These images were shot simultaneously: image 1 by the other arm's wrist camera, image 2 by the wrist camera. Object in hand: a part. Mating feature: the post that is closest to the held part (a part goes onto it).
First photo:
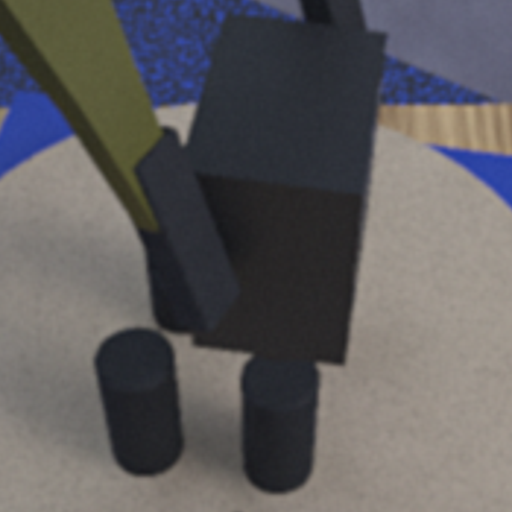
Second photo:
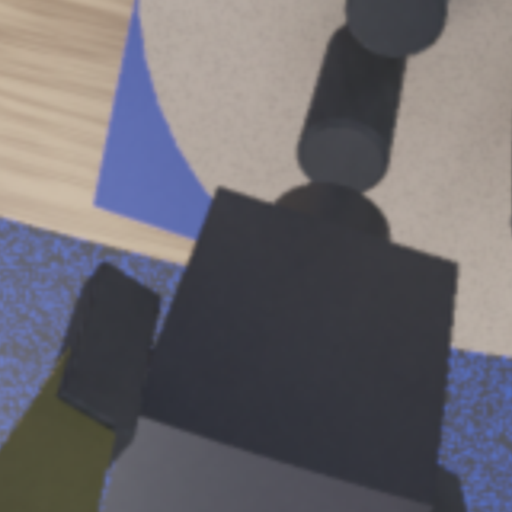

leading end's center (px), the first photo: (283, 318)
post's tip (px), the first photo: (280, 375)
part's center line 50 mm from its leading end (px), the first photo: (287, 161)
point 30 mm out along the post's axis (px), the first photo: (282, 298)
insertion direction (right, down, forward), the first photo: [-0.09, 0.63, 0.77]
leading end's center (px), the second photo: (328, 231)
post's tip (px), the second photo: (341, 161)
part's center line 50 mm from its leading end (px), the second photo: (276, 436)
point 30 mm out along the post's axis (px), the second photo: (318, 258)
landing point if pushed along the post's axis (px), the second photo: (344, 163)
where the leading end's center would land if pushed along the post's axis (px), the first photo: (282, 372)
